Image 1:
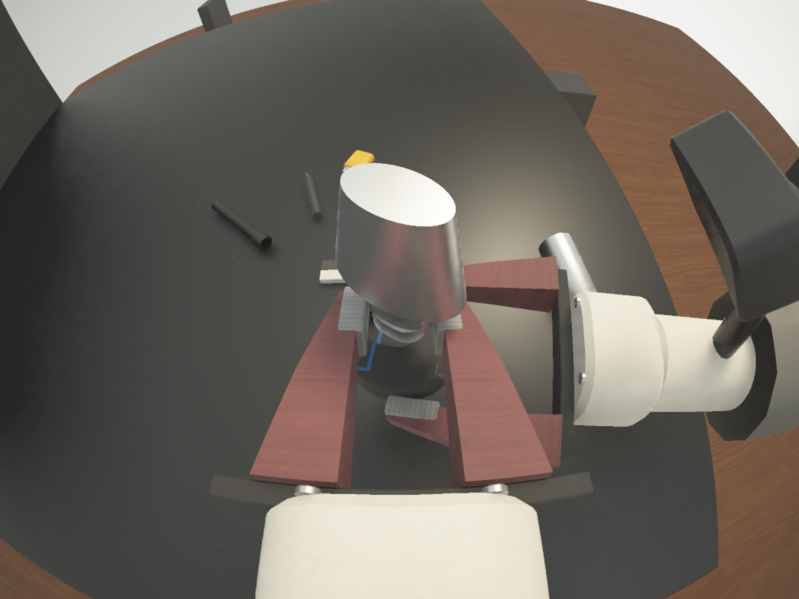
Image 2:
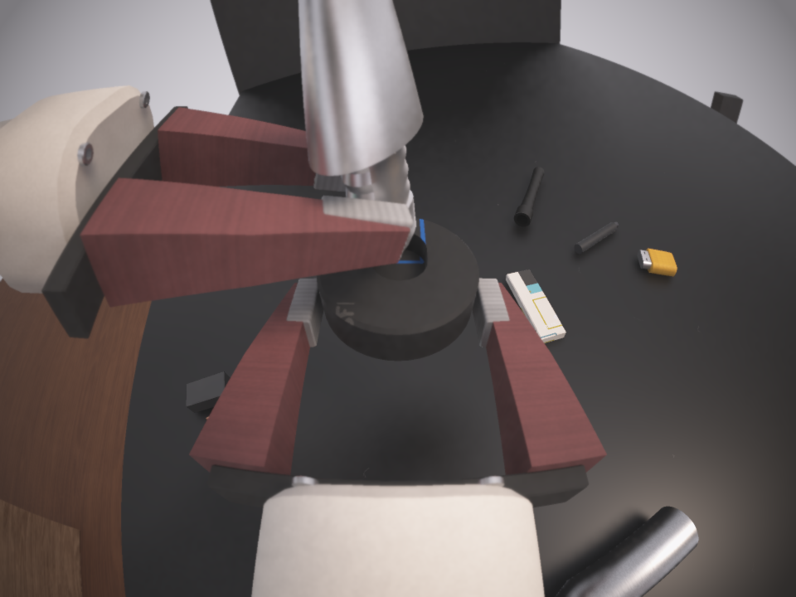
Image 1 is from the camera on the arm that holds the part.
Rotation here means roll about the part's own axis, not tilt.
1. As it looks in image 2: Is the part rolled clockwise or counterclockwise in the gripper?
Clockwise
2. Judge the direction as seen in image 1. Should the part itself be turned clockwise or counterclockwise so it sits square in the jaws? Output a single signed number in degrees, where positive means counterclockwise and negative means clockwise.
31
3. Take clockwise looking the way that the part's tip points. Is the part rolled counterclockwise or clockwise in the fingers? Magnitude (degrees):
Clockwise, 31 degrees
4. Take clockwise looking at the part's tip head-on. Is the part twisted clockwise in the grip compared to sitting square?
No
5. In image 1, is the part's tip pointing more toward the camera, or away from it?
Away
